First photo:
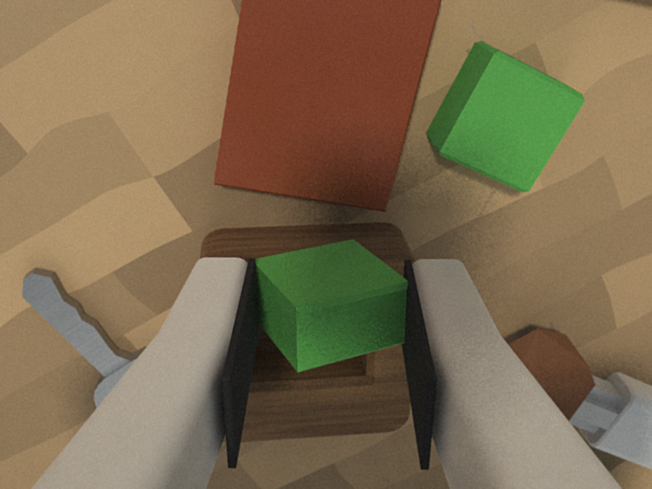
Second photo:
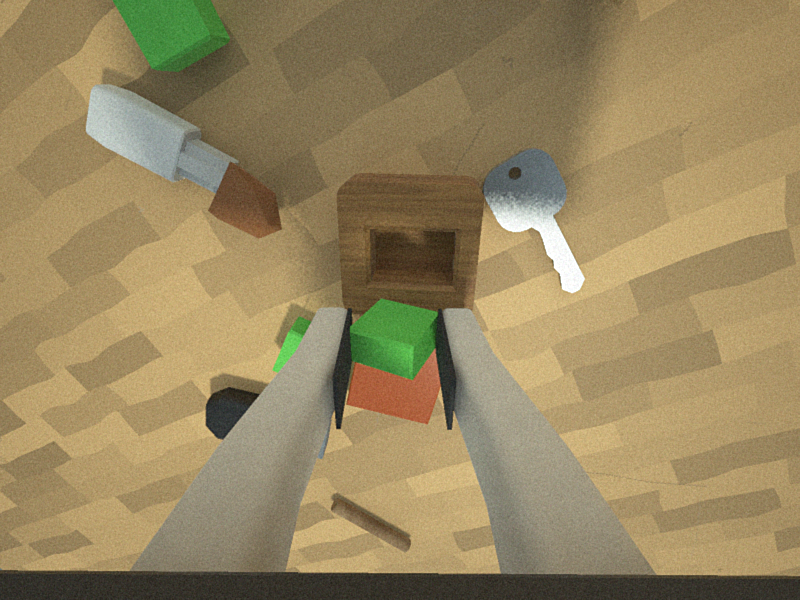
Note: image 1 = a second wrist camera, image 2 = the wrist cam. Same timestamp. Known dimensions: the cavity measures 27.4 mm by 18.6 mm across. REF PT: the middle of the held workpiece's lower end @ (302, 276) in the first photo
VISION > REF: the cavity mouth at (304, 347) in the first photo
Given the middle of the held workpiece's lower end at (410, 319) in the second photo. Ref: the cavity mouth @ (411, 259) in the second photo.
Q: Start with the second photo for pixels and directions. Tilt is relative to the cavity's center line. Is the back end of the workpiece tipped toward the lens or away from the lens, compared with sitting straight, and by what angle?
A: Away from the lens, 5°
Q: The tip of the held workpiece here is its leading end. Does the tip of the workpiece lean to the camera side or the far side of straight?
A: It leans to the camera side, by 5°.
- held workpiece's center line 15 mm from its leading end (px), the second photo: (390, 342)
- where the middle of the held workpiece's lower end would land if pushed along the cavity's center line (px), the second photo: (411, 313)
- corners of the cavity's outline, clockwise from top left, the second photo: (369, 230), (456, 233), (452, 287), (370, 283)
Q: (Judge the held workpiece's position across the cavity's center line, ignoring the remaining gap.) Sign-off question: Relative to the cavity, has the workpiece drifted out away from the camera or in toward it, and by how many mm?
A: Out away from the camera, 19.4 mm
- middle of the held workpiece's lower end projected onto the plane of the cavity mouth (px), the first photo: (300, 264)
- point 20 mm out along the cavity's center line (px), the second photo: (406, 285)
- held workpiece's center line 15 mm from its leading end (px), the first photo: (337, 310)
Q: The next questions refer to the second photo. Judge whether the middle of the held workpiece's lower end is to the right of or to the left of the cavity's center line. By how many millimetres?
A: 3.2 mm right
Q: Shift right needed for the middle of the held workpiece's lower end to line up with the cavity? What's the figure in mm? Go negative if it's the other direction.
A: -3.2
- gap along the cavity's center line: 4.9 mm
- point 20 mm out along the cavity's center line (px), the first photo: (312, 407)
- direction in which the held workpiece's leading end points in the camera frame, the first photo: [-0.44, -0.36, 0.82]
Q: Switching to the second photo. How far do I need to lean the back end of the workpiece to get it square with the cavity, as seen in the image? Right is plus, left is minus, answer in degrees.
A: 20°
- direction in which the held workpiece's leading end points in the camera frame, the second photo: [0.45, -0.43, 0.79]
